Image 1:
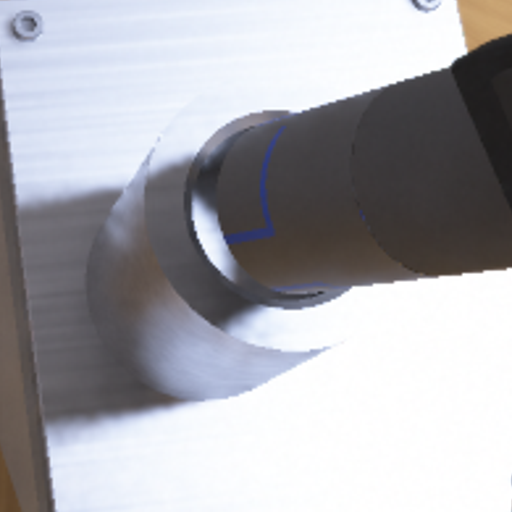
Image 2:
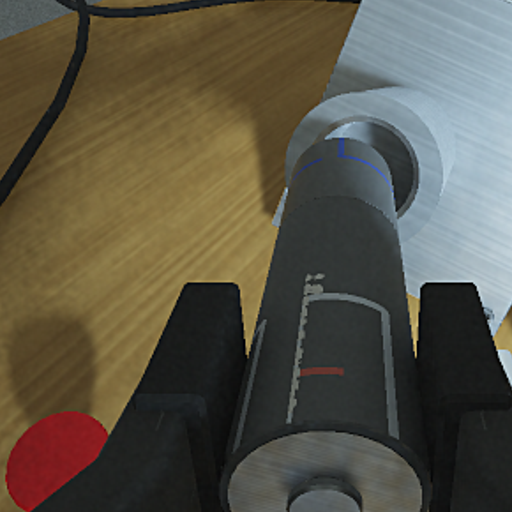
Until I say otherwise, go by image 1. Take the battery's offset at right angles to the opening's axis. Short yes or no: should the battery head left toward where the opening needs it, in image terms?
No
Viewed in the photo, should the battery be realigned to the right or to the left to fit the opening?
Right
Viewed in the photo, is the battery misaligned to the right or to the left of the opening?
Left
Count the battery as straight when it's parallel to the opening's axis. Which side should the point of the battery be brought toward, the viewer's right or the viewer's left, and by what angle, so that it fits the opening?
The viewer's right, 19°
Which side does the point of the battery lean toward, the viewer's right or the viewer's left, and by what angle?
The viewer's left, 19°
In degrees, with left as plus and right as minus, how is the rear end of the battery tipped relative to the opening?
-19°
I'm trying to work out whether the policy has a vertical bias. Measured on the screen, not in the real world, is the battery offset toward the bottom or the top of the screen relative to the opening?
Bottom
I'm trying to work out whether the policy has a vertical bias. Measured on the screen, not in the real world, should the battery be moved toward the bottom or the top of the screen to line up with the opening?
Top
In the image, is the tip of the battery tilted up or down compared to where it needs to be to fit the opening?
up
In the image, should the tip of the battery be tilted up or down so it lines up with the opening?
down
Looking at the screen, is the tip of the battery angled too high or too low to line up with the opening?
Too high
